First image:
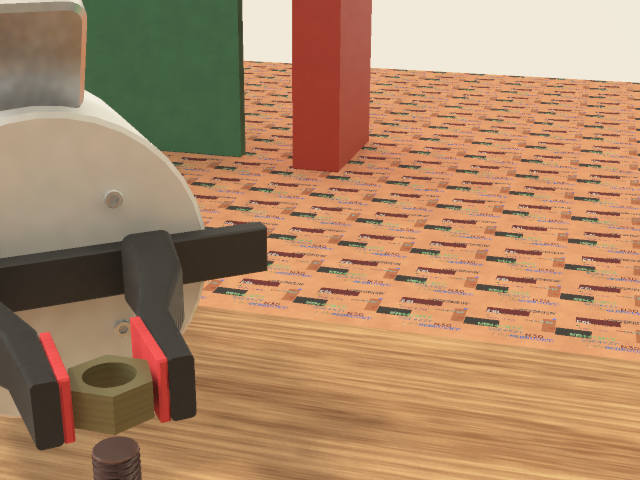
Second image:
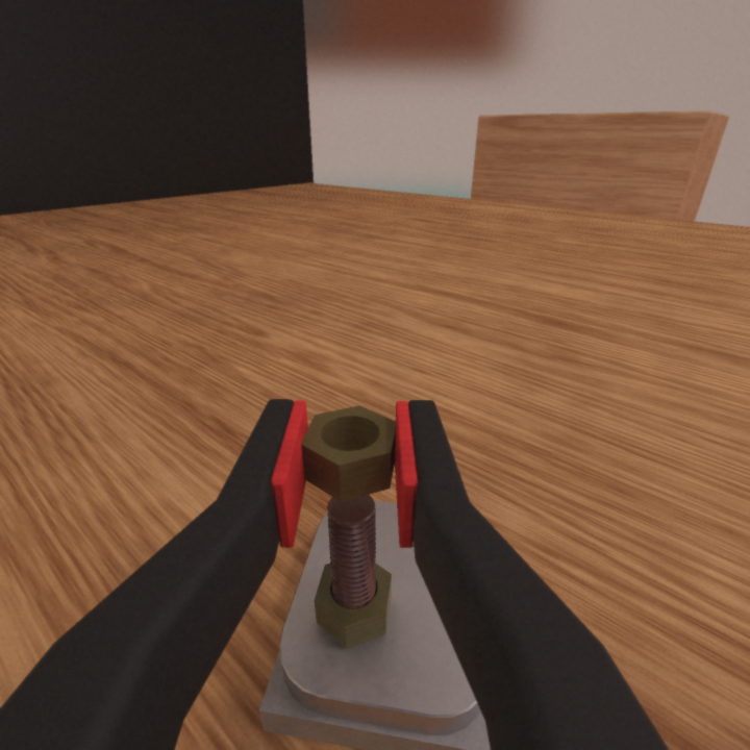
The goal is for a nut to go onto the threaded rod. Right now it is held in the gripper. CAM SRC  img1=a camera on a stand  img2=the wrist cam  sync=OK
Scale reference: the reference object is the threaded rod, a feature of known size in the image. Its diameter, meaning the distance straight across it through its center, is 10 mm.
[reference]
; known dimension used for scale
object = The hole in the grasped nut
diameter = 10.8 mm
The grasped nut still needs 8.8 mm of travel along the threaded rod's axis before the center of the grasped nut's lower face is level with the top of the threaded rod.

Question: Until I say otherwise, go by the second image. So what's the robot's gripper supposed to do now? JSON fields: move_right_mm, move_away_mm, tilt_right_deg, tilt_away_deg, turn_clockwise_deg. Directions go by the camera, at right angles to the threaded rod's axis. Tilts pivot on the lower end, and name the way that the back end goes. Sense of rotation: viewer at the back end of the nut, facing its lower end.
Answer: {"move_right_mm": -0.3, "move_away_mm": -0.6, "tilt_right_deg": 0, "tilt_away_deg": 0, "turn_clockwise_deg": 0}
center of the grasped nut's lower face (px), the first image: [112, 412]
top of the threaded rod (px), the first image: [115, 448]
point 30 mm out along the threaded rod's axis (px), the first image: [105, 315]
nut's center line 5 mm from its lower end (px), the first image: [110, 390]
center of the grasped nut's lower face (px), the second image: [351, 468]
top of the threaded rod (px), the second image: [351, 505]
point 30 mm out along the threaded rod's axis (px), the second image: [347, 372]
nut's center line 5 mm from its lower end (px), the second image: [350, 447]
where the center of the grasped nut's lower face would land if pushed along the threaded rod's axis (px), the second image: [352, 502]
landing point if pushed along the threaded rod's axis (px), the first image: [115, 450]
